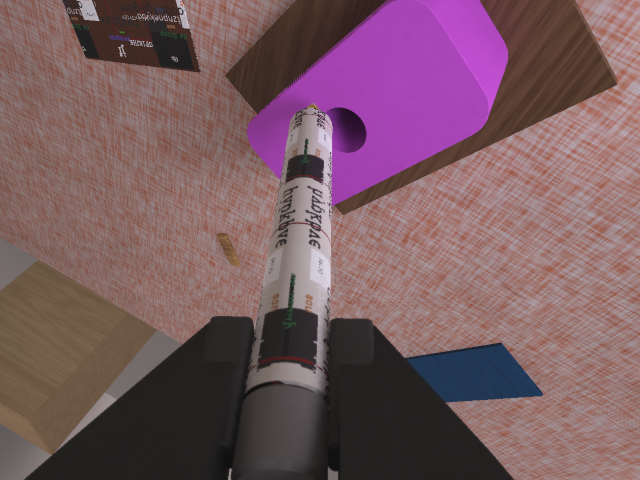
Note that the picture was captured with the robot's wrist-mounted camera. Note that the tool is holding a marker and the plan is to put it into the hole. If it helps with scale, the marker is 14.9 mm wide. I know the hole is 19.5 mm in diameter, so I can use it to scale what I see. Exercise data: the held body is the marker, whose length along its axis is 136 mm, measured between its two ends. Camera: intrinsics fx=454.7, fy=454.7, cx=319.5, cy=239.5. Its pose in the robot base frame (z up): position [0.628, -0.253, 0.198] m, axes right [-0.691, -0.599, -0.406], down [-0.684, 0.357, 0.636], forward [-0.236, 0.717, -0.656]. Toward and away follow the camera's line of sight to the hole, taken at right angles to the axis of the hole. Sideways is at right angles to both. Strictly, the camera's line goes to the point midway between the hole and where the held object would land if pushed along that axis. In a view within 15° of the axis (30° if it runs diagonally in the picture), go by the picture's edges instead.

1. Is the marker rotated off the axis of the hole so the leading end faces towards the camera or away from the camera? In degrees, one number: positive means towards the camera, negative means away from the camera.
-16

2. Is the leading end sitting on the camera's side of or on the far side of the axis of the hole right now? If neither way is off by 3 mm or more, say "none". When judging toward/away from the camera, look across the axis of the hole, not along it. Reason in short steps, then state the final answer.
Leading end at (313, 104), hole at (342, 130)
Gap along the axis ≈ 2.6 mm
Pushed straight in, it lands at (315, 101)
Its miss has a component of 3.1 px towards the camera
Scale that way ≈ 2.14 px/mm
Offset = 3.1 / 2.14 = 1.4 mm
Answer: none

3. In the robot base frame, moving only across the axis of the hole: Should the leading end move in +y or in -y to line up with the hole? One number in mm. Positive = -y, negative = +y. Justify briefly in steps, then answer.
Move right ≈ 15.1 mm, along [-0.99, -0.11, 0.00]
Move away from the camera ≈ 1.5 mm, along [-0.11, 0.99, 0.00]
y: 15.1 × -0.11 + 1.5 × 0.99 = -0.2 mm
Answer: 0.2

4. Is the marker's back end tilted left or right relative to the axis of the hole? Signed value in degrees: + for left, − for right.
-16

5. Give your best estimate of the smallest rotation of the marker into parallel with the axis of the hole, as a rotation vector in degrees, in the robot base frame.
[-17, 15, 0]

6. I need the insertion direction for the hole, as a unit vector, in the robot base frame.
[0.00, 0.00, -1.00]

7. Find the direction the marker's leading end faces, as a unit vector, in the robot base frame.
[0.25, 0.30, -0.92]

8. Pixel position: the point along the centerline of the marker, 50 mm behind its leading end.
(306, 176)

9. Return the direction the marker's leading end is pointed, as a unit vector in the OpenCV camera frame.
[0.03, -0.65, 0.76]
